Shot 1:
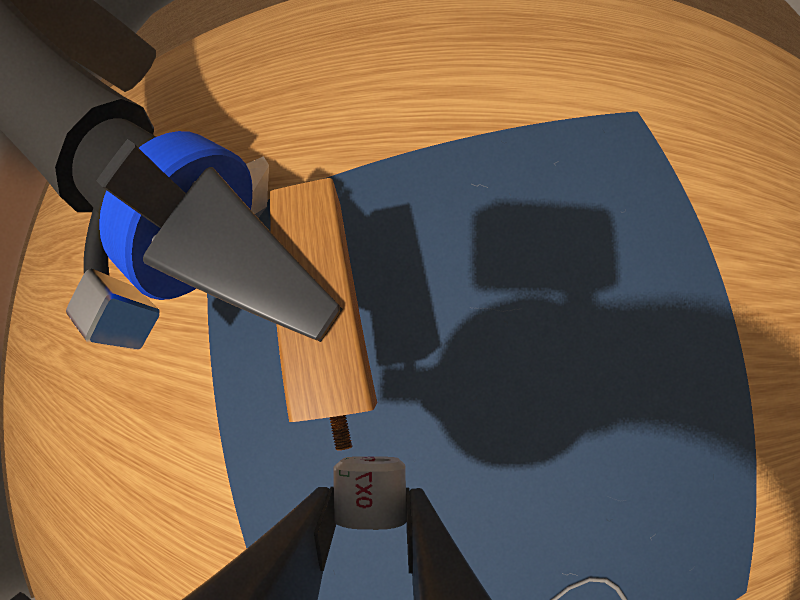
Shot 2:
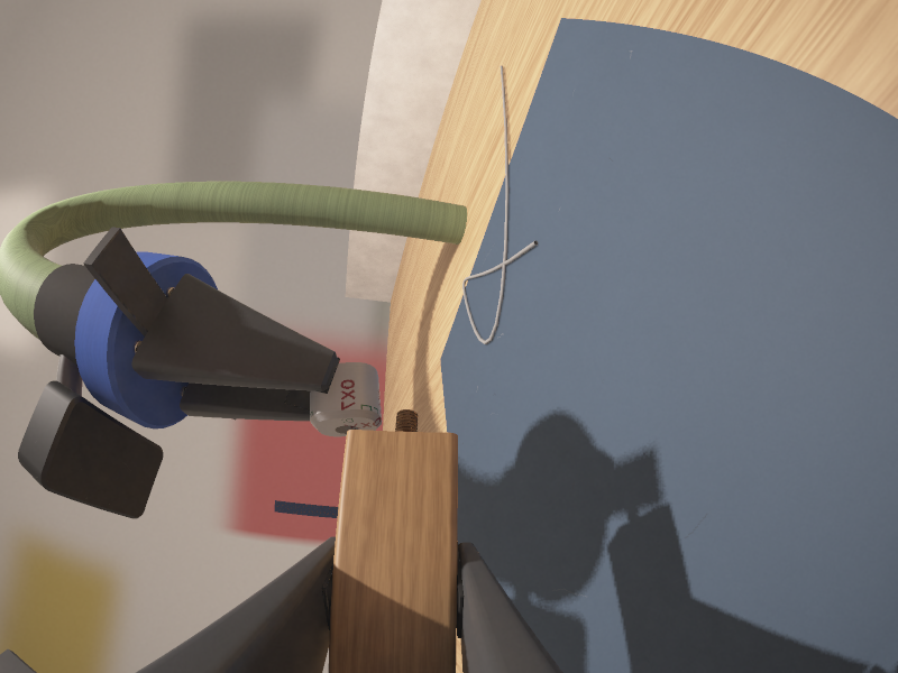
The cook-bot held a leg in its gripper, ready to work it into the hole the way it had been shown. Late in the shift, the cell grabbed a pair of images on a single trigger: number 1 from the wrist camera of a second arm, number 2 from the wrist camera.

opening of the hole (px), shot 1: [377, 459]
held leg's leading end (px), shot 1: [344, 448]
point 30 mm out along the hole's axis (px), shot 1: [376, 352]
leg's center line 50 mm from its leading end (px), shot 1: [318, 300]
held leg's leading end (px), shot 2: [407, 414]
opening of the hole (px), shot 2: [346, 429]
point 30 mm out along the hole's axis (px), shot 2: [353, 528]
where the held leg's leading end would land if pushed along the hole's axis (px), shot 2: [406, 409]
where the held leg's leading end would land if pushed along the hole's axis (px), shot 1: [344, 452]

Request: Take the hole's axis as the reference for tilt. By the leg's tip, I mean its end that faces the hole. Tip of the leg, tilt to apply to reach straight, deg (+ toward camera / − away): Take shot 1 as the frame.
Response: 7°

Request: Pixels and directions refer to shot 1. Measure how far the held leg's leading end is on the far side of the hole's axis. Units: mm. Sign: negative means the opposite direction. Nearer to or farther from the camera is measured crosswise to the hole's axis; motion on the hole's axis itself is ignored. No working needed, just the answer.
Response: 20.2

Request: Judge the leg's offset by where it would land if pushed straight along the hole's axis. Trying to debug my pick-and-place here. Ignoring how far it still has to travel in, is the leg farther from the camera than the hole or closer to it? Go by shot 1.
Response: Farther

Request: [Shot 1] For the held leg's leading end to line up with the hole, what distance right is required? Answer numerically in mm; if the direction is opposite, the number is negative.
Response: 9.7

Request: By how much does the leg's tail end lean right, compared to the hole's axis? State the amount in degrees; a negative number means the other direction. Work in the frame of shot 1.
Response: -11

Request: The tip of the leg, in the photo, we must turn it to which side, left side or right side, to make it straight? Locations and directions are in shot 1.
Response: left
